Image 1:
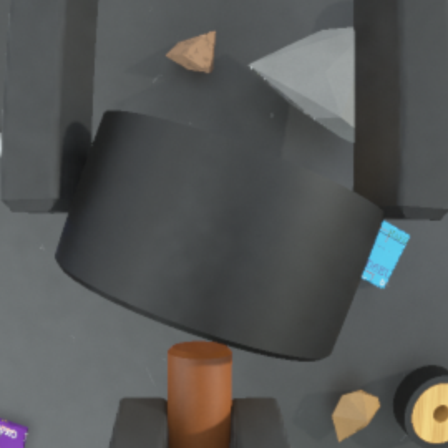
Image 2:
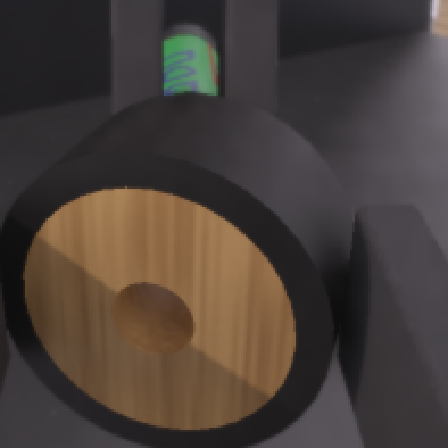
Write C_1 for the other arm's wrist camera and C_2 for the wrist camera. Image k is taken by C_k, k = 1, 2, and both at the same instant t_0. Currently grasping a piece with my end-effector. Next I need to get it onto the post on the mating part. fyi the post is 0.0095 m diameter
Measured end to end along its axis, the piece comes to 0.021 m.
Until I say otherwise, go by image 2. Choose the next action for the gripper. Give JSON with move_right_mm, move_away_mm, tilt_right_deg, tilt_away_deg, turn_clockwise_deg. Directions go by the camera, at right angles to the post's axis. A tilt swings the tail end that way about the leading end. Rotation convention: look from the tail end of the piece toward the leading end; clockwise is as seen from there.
{"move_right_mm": -1.2, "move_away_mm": 1.8, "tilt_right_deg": 19, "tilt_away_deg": 3, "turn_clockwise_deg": 0}
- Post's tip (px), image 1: (199, 346)
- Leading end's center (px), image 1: (193, 304)
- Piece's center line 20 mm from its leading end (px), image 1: (242, 170)
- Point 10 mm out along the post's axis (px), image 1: (200, 278)
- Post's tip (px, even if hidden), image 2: (195, 224)
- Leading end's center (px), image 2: (205, 236)
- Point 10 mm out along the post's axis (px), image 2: (198, 261)
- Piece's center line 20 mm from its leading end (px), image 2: (155, 315)
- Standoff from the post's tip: 6.6 mm
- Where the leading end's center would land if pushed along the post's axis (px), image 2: (203, 212)
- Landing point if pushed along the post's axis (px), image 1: (192, 349)
